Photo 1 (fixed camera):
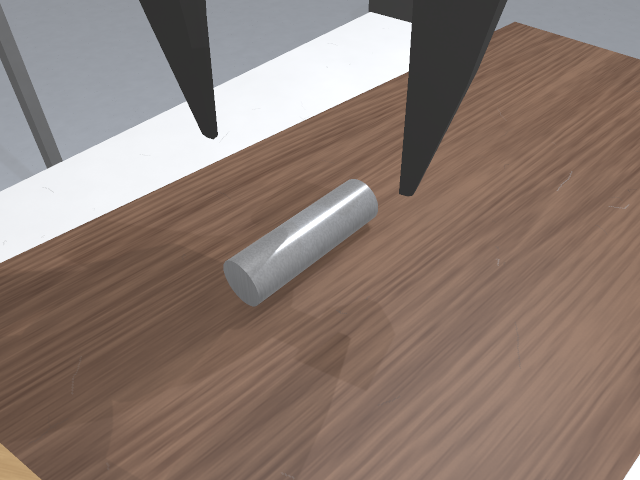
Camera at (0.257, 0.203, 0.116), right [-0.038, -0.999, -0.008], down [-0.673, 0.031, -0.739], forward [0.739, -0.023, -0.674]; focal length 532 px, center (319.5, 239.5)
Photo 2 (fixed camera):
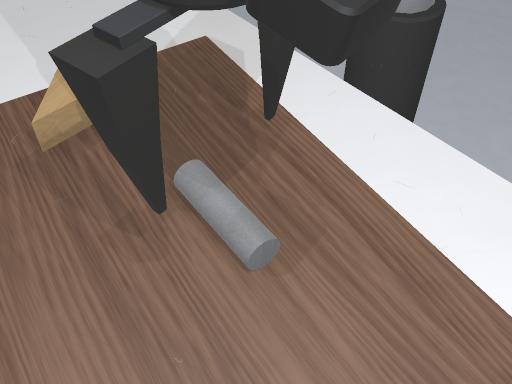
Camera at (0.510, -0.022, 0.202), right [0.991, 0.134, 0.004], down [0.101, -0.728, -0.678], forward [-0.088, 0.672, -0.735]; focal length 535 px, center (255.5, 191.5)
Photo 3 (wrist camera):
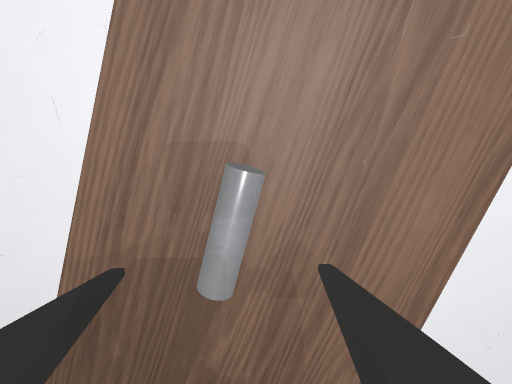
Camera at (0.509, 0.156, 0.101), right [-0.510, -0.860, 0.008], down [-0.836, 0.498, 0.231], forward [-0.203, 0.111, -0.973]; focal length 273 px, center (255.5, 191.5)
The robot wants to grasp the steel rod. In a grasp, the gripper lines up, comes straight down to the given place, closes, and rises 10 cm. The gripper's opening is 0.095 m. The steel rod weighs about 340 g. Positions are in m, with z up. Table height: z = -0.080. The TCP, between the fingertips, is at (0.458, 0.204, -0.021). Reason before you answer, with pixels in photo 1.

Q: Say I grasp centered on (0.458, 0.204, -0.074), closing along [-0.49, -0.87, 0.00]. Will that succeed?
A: Open fingertips: (229, 221) and (390, 278)
Their height above the table: 0.006 m
Way in: clear.
The fingers overlap it by 0.019 m from their tips.
Width at the pads: 0.027 m
Once gripped, the pads press on it about 15° from head-on.
Weight: about 340 g
Center of mass: (305, 238), 0.001 m horizontally from the middle of where it's gripped
The pads can hold that.
Answer: Yes.
